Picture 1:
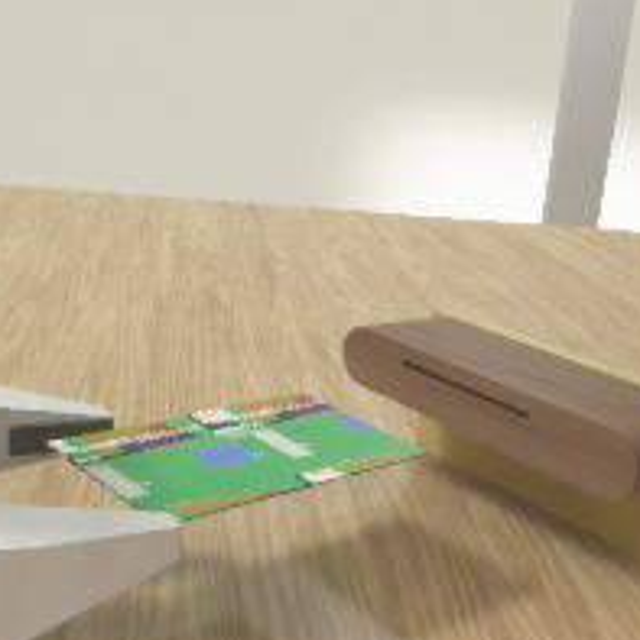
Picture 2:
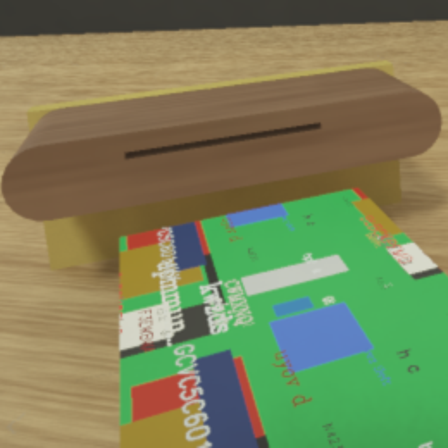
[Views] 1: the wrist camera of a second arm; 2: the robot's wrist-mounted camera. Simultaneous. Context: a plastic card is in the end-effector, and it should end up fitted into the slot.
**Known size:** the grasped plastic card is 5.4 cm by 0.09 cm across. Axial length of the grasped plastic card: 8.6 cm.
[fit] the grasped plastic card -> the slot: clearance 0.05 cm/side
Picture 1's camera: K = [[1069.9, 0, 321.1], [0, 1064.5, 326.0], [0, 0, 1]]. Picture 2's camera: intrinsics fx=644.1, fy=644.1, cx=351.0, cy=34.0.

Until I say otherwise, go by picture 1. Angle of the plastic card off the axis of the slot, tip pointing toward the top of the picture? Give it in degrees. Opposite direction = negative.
1

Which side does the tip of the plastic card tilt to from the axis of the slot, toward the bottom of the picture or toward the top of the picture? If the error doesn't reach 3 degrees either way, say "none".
none

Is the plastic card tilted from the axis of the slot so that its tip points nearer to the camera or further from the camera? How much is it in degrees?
Further, 3 degrees

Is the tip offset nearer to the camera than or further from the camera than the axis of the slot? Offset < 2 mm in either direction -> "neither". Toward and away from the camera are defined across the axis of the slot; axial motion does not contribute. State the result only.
Further

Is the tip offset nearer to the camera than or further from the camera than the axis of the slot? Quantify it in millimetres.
Further, 2.6 mm

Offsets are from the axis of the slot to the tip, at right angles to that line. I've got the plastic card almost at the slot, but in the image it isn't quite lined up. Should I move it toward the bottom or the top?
top

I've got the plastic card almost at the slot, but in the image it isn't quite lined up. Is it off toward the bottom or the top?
bottom

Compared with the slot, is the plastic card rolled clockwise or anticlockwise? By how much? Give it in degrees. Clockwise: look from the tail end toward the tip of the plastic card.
0 degrees
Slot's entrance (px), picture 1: [461, 387]
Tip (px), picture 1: [361, 421]
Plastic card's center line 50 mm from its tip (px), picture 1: [221, 453]
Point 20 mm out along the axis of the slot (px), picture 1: [414, 396]
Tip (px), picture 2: [246, 212]
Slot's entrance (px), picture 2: [226, 140]
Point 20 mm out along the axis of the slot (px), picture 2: [235, 162]
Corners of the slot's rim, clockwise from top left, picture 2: [126, 152], [319, 122], [319, 129], [126, 159]
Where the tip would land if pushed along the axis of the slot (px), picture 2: [227, 158]
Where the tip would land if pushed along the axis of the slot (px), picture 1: [458, 403]
